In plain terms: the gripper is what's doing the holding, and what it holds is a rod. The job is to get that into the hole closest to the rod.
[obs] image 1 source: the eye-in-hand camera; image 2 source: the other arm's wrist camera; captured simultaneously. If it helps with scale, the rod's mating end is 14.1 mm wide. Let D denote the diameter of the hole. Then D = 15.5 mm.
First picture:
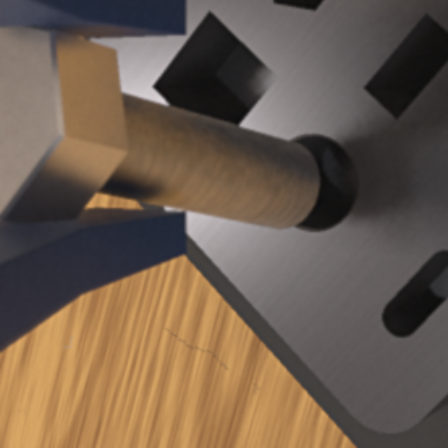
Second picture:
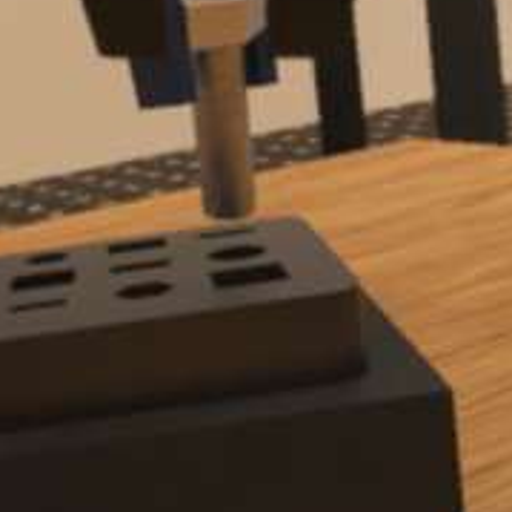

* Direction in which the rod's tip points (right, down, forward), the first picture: [0.69, 0.19, 0.70]
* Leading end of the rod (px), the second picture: x=229, y=207
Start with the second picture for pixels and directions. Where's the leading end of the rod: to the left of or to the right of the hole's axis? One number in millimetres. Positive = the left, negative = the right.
0
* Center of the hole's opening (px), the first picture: x=312, y=182
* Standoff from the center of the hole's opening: 12 mm
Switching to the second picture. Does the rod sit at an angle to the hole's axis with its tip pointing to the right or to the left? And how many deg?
Left, 1°
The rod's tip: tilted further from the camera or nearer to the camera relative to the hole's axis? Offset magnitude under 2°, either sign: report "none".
Further
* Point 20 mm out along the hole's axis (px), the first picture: x=258, y=189
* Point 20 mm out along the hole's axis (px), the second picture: x=227, y=177
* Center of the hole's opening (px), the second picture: x=236, y=252
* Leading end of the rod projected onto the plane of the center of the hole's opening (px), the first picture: x=313, y=181
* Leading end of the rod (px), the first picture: x=282, y=185
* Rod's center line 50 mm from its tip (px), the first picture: x=49, y=127
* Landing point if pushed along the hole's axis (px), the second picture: x=235, y=253
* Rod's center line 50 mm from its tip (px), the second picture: x=212, y=25
